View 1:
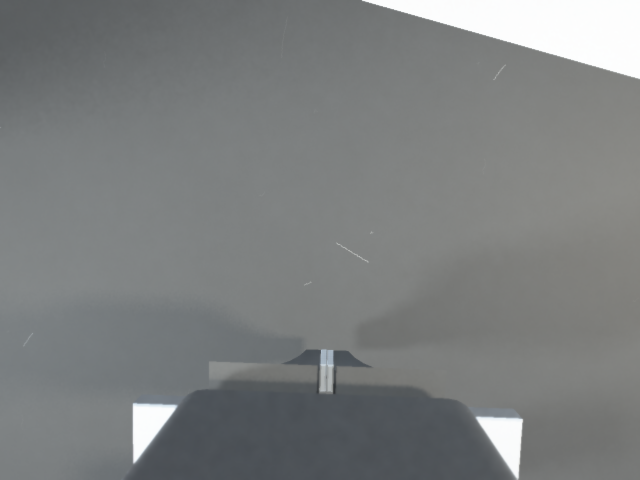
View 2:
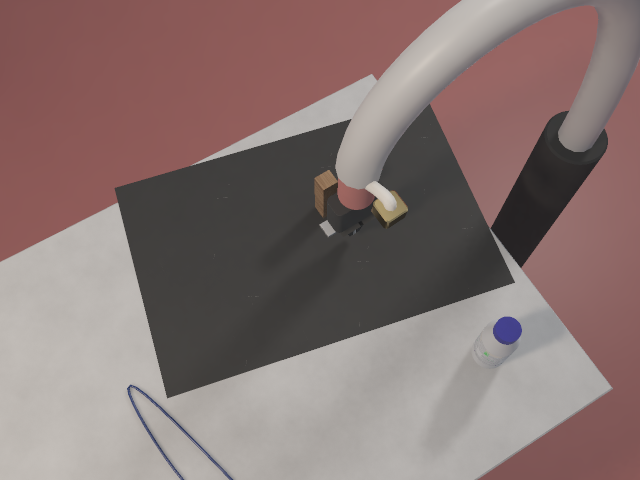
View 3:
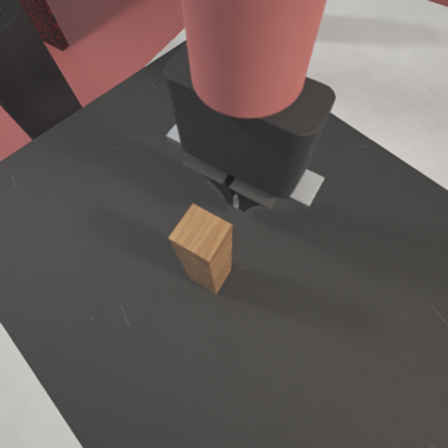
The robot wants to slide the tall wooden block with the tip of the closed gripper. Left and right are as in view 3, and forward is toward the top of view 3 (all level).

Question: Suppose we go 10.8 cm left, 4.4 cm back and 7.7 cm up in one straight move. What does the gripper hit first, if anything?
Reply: The tall wooden block
